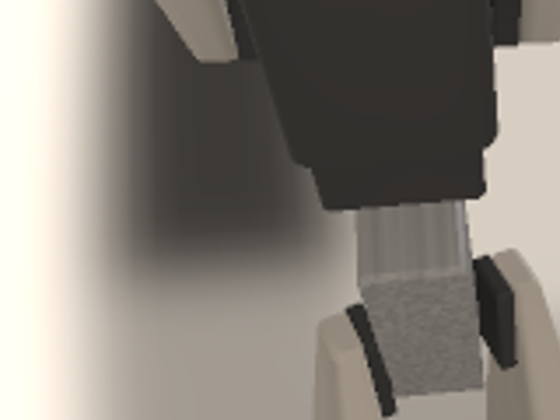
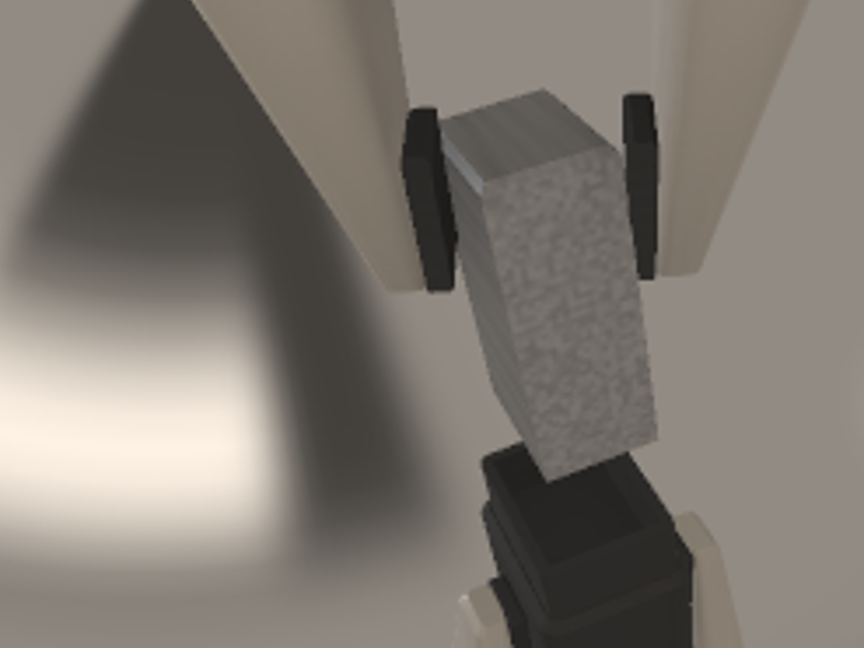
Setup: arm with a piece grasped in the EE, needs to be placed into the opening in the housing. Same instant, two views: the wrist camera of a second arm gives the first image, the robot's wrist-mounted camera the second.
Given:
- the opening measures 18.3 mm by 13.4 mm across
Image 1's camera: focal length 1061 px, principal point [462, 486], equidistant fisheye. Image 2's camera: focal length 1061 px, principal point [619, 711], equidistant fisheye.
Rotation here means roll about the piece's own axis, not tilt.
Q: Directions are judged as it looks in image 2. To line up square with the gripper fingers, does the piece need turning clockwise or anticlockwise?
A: clockwise

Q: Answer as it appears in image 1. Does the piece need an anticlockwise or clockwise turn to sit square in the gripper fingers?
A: anticlockwise

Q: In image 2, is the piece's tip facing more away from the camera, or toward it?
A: away

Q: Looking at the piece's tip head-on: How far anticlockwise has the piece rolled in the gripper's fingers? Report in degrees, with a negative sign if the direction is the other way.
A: -21
